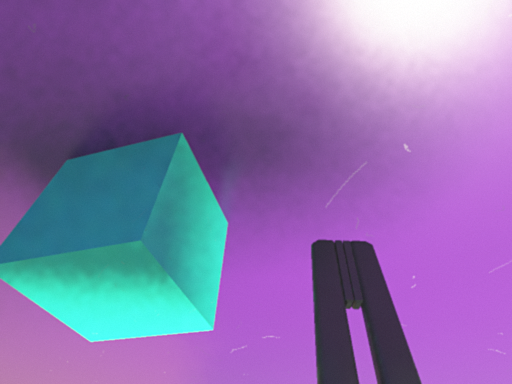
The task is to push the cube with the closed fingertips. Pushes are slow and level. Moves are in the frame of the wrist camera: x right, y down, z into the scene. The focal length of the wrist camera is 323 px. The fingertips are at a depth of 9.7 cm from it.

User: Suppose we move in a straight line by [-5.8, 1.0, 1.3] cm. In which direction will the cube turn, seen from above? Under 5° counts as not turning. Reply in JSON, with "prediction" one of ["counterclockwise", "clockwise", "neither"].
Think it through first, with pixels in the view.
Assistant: The push goes from [340, 243] to [158, 268].
In the view, it goes mostly left.
The center of mass is at [135, 239]. Projected to the push's height, it's at [121, 274].
The push's line passes through the center of mass.
Pushing left, through the center of mass, slides it with almost no turn.
Answer: {"prediction": "neither"}
